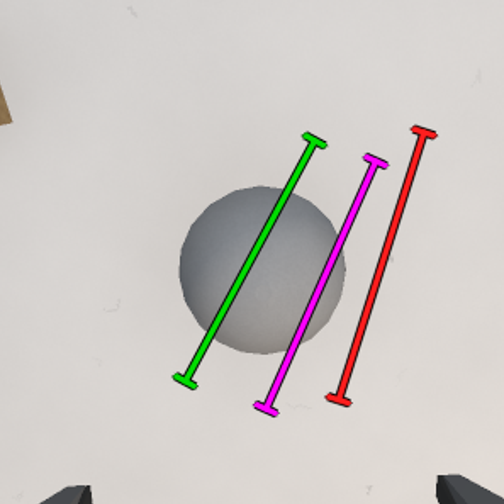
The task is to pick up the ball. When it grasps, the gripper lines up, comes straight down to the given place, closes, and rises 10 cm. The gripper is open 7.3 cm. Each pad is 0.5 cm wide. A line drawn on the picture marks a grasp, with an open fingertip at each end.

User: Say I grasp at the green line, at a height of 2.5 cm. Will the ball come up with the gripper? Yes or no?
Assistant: Yes
